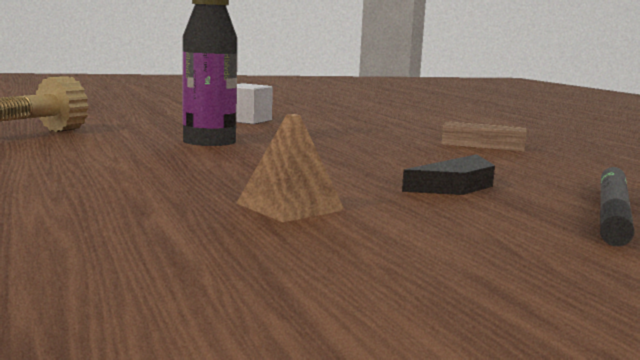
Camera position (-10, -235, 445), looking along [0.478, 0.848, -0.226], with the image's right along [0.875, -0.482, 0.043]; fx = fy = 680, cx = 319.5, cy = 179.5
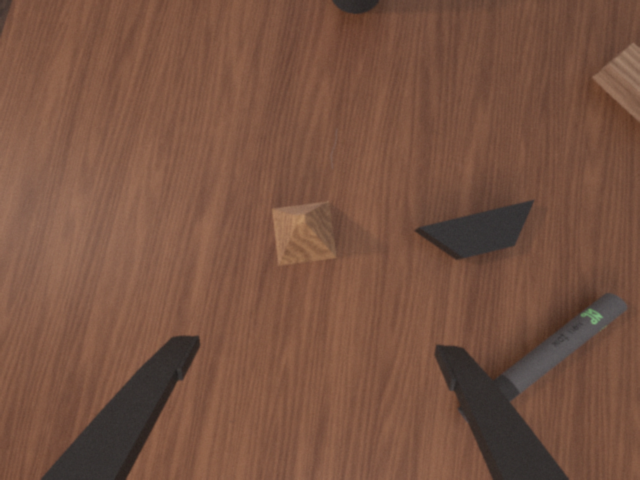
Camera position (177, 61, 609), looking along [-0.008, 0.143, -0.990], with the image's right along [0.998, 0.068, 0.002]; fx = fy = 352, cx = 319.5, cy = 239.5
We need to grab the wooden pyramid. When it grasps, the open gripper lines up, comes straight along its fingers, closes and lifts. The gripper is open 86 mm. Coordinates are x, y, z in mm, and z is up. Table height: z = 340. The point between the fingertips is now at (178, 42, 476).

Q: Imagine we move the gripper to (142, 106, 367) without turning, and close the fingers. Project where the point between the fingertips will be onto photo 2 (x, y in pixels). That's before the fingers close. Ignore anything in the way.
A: (273, 222)

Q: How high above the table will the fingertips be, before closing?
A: 27 mm

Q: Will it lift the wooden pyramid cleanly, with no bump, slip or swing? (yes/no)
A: yes

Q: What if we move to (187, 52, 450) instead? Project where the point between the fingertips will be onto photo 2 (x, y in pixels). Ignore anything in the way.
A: (339, 312)
